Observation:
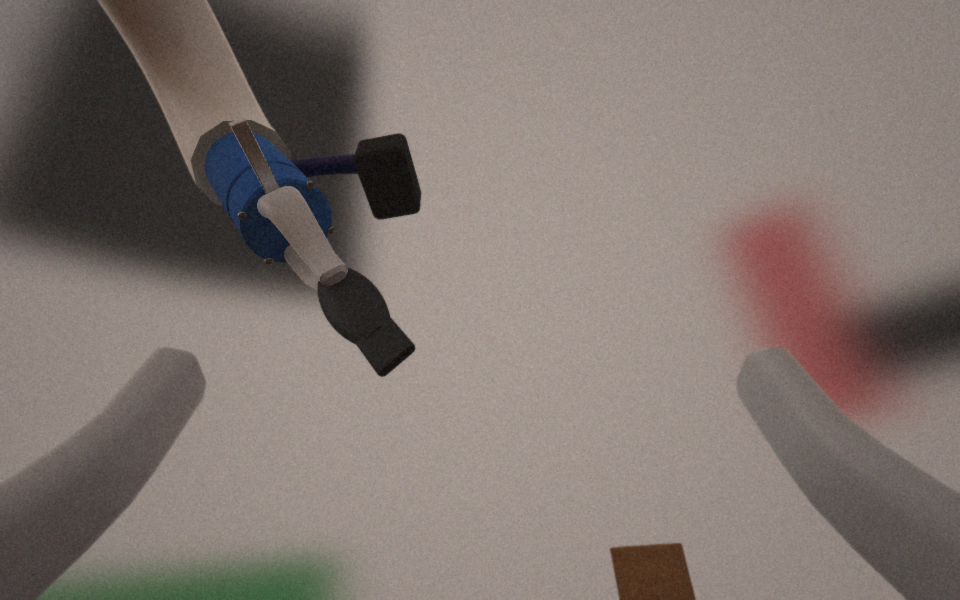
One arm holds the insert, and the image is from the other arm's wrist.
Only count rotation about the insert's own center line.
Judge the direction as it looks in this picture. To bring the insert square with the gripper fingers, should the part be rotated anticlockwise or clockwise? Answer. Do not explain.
clockwise
